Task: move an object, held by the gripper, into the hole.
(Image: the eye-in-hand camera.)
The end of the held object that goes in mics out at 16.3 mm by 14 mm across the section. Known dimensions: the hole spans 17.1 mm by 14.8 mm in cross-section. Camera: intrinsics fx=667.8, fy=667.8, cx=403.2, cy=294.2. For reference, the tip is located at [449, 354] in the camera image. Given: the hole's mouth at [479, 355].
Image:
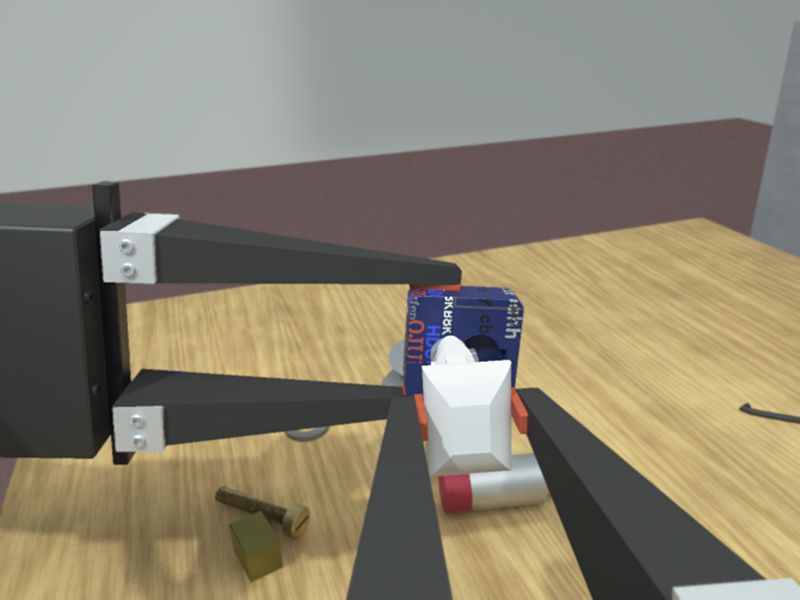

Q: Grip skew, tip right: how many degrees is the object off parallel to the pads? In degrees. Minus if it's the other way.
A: 0

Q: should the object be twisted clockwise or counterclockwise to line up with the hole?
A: clockwise

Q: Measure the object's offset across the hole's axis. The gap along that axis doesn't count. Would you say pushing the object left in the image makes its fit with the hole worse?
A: Yes

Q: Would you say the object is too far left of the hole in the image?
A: Yes

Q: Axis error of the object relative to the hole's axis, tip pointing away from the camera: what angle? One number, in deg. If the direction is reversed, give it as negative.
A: 0

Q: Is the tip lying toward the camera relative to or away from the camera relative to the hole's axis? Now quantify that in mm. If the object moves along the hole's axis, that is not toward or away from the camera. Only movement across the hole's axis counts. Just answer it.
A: toward, 4.6 mm

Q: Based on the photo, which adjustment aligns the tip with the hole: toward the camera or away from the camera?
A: away
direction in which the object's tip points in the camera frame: [-0.04, -0.28, 0.96]
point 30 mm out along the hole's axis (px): [494, 390]
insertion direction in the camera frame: [-0.05, -0.29, 0.96]

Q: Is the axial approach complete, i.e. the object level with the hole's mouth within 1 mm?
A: yes
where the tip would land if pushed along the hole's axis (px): [449, 354]
